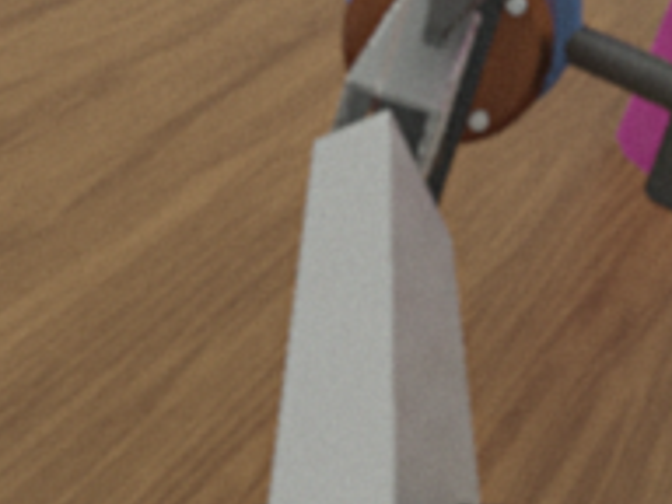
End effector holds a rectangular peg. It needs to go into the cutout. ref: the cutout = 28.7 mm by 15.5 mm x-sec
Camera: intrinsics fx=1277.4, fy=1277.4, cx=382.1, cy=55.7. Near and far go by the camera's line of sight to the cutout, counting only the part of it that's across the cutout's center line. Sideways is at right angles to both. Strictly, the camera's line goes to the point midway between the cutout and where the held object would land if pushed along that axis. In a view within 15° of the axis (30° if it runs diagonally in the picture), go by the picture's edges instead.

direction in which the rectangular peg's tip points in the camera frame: [0.00, -0.33, 0.94]
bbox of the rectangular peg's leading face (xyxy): [324, 115, 442, 256]
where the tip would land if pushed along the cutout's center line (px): (399,153)
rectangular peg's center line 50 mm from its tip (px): (384,337)
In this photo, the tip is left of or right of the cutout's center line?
right
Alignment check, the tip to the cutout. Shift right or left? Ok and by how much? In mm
left, 3.6 mm
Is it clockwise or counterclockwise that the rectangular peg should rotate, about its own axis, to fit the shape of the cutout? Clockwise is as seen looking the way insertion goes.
clockwise
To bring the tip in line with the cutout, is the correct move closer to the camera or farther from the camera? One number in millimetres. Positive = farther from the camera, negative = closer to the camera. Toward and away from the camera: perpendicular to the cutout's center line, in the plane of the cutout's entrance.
5.2
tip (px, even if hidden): (384,187)
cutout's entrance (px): (371,168)
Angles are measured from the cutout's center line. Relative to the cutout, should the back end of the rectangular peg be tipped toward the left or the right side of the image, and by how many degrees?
Toward the left side, 10 degrees
